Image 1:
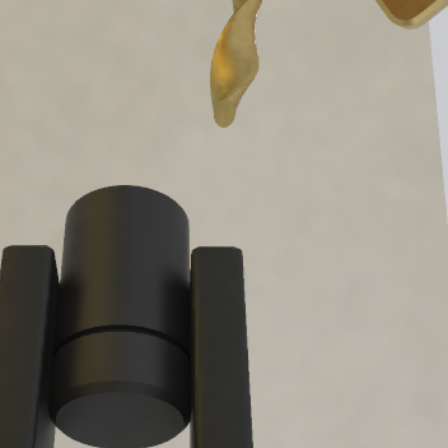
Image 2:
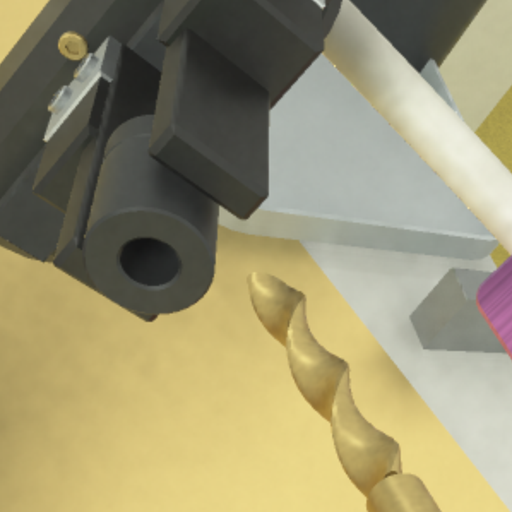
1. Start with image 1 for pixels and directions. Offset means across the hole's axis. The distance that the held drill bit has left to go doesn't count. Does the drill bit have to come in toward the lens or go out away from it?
out
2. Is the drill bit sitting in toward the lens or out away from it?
in
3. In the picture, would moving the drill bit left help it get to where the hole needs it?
Yes
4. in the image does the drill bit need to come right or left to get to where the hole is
left
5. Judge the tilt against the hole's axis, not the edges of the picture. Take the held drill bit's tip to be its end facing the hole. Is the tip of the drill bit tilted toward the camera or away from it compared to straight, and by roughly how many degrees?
Away from the camera, 12°
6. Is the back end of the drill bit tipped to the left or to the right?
right
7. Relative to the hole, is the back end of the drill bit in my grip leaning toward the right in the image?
Yes
